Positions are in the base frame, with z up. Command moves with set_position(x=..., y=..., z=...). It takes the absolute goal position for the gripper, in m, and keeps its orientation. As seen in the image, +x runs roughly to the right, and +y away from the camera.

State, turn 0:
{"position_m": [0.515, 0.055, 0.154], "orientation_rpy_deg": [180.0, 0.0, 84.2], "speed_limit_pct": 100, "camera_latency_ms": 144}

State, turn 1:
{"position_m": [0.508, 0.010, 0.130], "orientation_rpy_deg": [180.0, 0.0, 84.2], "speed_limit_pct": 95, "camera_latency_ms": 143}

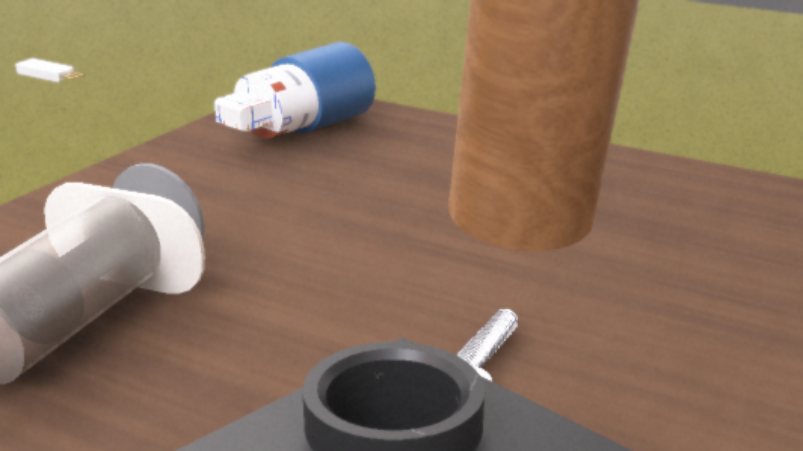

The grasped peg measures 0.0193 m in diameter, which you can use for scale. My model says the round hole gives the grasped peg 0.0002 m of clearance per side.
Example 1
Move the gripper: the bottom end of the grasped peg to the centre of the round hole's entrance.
set_position(x=0.492, y=0.004, z=0.105)
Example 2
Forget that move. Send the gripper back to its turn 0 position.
set_position(x=0.515, y=0.055, z=0.154)
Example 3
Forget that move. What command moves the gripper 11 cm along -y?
set_position(x=0.508, y=-0.100, z=0.130)
